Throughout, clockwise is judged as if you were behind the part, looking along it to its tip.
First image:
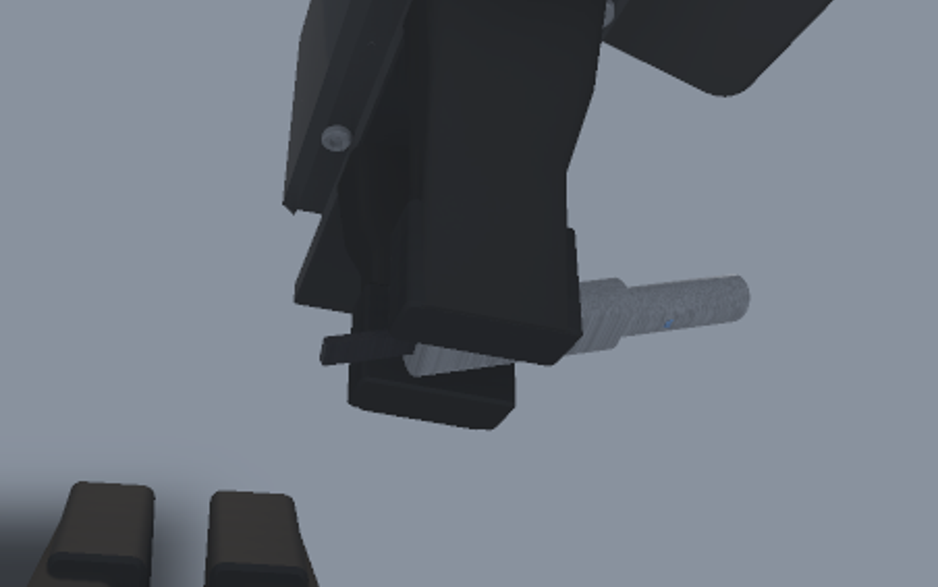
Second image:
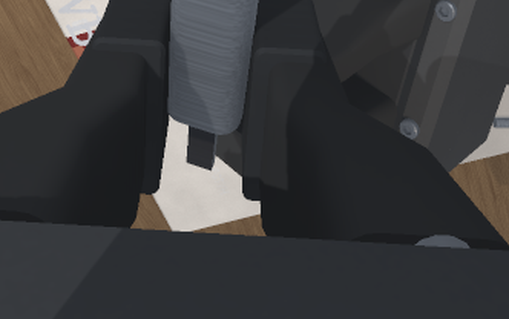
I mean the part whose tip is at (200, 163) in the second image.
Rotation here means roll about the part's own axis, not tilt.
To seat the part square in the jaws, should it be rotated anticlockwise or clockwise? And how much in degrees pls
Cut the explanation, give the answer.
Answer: 16 degrees anticlockwise
